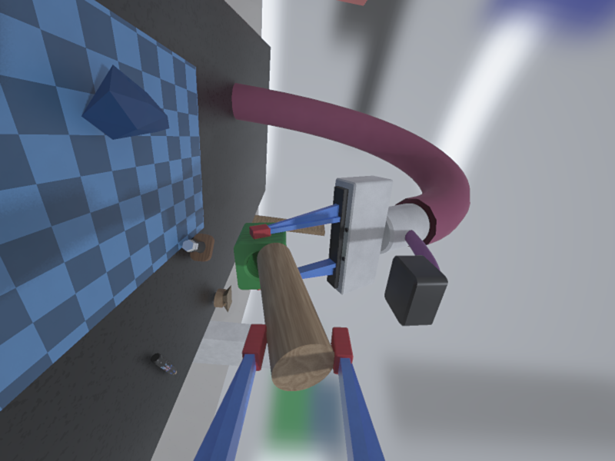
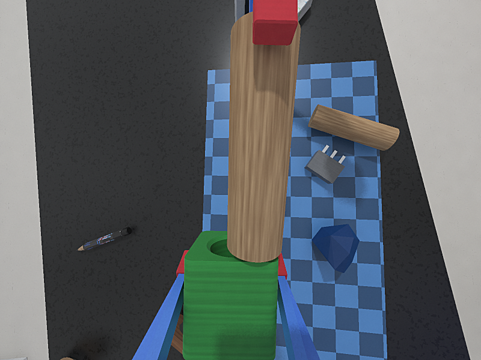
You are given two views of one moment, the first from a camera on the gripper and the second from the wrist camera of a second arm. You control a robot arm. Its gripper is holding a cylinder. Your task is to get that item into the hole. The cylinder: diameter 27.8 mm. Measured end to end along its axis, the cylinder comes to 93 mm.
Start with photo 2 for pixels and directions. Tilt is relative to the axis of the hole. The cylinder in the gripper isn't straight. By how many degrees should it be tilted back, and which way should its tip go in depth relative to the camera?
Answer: 10°, tip toward the camera
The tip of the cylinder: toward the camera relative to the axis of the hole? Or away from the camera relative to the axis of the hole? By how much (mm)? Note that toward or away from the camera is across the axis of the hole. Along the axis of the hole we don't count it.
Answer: toward, 9.5 mm
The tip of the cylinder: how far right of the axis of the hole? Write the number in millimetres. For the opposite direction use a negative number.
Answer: 10.4
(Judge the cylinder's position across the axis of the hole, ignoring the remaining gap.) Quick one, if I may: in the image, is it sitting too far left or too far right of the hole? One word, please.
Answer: right
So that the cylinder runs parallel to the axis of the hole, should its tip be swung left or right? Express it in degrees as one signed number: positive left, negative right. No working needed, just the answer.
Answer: -1
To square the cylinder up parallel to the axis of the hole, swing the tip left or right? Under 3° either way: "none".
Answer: none
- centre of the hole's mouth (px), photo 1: (263, 266)
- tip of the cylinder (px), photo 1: (274, 258)
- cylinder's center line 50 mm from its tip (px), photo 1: (285, 299)
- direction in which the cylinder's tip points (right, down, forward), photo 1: [-0.27, -0.38, 0.88]
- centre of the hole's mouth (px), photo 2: (234, 244)
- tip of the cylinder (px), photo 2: (254, 244)
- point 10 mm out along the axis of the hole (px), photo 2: (235, 226)
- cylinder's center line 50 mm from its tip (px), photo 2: (259, 145)
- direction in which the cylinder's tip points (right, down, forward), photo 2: [-0.03, 0.98, 0.19]
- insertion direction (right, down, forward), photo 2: [-0.03, 1.00, 0.02]
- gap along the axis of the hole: 4.2 mm
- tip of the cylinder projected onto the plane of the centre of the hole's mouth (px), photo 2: (253, 252)
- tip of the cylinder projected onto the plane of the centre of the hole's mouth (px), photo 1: (274, 255)
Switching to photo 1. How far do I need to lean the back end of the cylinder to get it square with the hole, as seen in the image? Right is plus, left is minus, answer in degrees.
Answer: -10°
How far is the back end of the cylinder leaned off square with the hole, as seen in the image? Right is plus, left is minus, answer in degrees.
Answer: 10°
